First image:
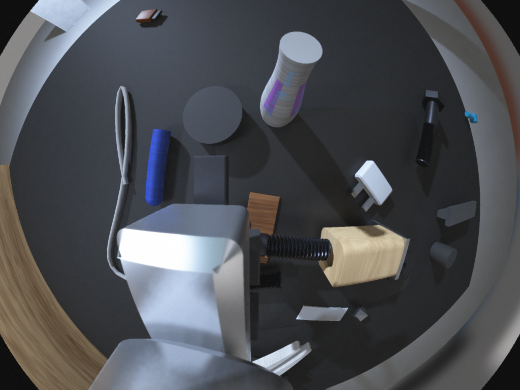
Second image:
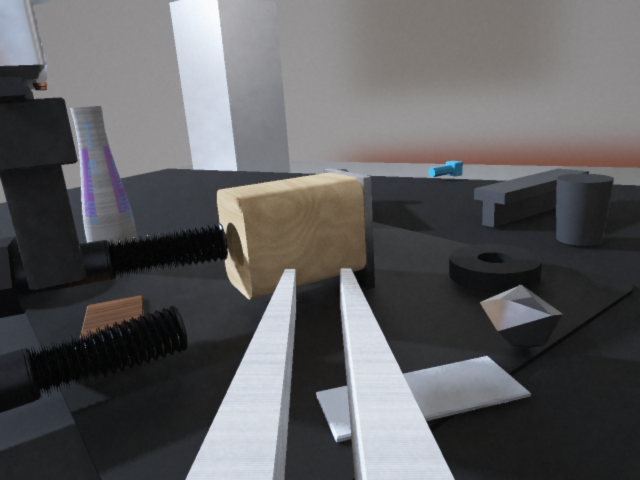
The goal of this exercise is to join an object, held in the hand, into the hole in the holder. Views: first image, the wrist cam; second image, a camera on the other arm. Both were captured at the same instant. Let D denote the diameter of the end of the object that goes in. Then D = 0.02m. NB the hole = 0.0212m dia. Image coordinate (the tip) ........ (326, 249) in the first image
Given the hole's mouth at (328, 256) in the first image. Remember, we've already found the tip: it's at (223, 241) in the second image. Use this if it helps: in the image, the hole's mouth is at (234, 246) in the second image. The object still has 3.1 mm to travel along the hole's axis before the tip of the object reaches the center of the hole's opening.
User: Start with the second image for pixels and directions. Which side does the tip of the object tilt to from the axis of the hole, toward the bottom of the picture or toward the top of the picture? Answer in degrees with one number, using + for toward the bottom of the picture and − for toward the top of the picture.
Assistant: +2.4

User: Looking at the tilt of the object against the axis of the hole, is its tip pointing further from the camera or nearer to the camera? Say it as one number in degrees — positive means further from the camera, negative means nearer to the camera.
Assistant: -6.2

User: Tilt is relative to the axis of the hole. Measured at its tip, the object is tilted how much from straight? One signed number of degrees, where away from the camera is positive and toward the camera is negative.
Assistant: -6.2°

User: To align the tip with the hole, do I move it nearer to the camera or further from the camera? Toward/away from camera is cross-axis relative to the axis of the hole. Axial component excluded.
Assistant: Nearer

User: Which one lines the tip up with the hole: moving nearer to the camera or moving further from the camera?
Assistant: Nearer
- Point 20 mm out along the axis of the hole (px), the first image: (307, 257)
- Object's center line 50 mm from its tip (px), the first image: (270, 245)
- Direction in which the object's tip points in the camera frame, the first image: [0.99, 0.13, 0.04]
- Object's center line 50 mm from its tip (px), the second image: (119, 258)
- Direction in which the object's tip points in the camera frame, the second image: [0.93, -0.16, 0.34]
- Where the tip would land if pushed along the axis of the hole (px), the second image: (229, 239)
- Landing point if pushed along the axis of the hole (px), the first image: (330, 249)
